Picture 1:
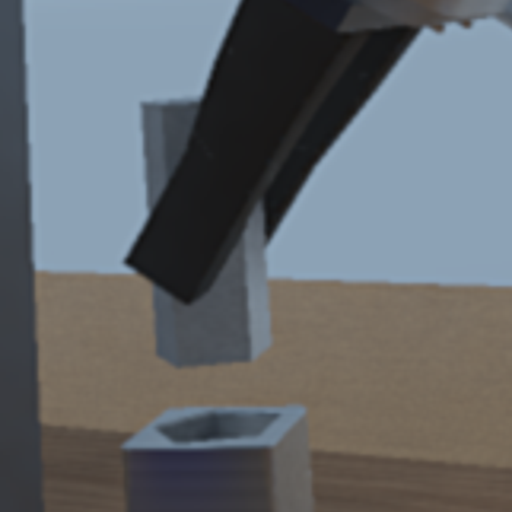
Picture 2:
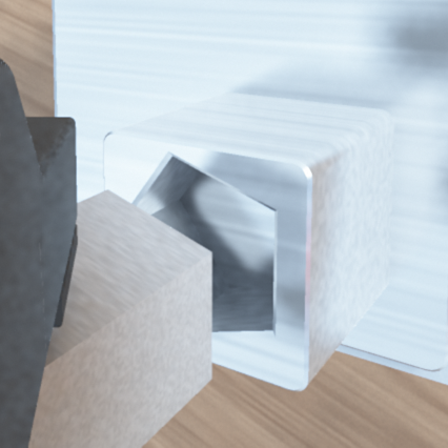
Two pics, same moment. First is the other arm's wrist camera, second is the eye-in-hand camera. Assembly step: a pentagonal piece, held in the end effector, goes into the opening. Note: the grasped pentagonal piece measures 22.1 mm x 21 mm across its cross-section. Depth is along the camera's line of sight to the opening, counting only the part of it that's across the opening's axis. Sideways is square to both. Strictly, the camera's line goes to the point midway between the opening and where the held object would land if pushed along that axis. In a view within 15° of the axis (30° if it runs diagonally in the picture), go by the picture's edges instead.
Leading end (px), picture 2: x=135, y=292
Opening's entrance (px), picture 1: x=217, y=425
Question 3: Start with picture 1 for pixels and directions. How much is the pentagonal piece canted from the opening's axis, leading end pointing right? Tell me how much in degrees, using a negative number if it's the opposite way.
0
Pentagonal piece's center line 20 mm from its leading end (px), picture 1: x=207, y=249
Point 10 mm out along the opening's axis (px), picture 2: x=152, y=283
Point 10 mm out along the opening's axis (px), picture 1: x=214, y=372
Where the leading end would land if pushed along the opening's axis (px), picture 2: x=197, y=251
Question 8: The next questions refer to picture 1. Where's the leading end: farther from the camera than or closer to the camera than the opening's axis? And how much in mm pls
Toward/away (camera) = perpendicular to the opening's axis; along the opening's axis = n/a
0.3 mm farther
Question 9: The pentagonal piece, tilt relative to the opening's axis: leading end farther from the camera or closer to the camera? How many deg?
0 deg
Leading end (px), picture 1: x=214, y=354
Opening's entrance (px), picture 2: x=196, y=254
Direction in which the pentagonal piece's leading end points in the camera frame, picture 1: [0.06, 1.00, -0.01]
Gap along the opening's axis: 13.5 mm
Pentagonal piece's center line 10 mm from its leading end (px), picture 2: x=78, y=331
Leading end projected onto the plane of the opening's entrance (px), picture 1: x=218, y=425
